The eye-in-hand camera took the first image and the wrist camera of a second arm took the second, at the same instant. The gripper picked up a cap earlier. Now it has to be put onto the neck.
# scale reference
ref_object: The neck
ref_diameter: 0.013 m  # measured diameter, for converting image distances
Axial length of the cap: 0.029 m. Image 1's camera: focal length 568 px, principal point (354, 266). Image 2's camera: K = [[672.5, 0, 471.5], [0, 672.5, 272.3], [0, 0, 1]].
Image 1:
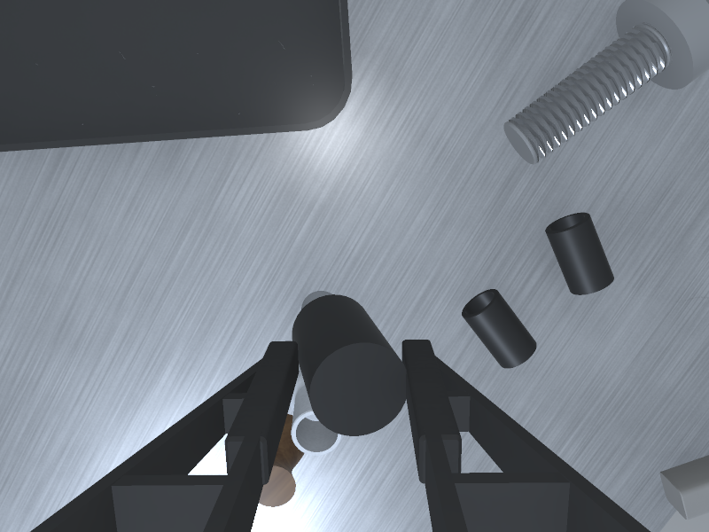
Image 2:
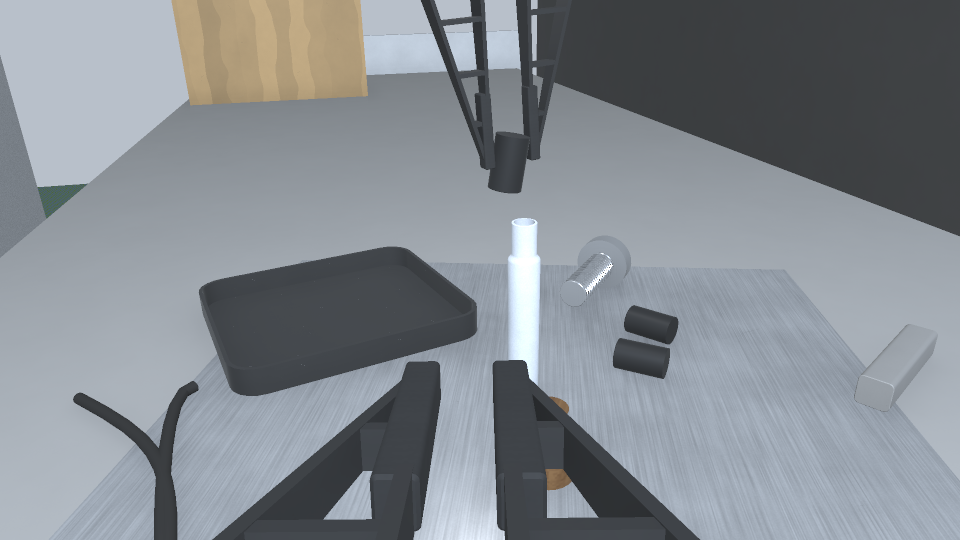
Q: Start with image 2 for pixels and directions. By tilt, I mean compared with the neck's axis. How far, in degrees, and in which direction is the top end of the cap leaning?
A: 9.0° to the right
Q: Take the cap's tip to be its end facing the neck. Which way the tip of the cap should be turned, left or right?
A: It should be turned to the right.
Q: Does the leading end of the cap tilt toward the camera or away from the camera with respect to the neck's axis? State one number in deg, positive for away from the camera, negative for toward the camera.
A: -3.4
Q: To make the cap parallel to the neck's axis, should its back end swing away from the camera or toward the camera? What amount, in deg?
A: Toward, 3.4°
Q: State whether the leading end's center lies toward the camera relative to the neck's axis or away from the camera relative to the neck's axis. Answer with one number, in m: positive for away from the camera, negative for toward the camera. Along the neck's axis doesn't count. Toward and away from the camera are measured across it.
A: 0.0286
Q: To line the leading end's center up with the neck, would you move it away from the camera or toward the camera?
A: Toward
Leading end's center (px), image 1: (331, 332)
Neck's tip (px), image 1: (316, 433)
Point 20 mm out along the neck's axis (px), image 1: (315, 480)
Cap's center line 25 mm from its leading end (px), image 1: (355, 380)
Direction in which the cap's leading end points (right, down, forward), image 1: [-0.21, -0.25, 0.95]
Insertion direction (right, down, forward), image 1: [-0.05, -0.23, 0.97]
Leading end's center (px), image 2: (504, 189)
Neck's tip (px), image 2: (524, 222)
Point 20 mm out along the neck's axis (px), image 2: (524, 183)
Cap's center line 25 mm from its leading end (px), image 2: (511, 142)
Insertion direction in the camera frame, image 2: [0.02, 0.92, 0.39]
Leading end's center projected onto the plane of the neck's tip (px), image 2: (504, 205)
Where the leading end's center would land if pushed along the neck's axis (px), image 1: (331, 319)
